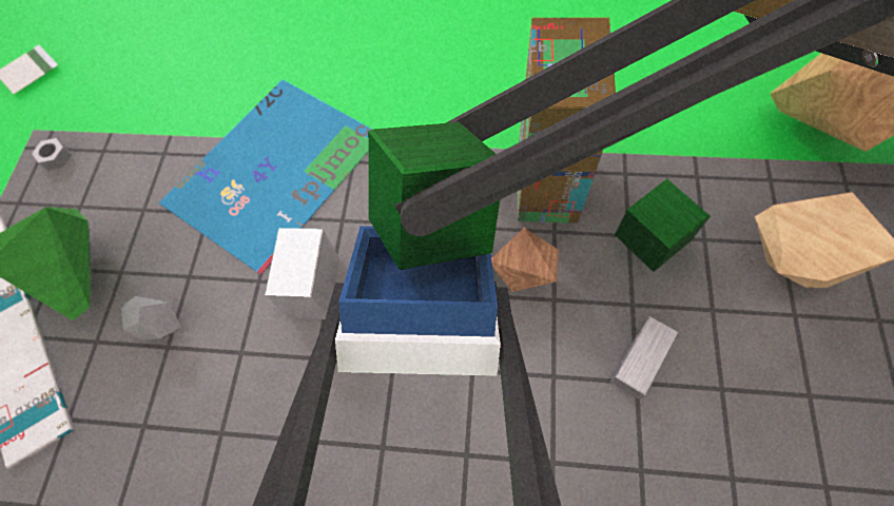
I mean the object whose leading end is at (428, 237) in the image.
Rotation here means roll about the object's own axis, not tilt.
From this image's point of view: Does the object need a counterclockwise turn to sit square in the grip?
no
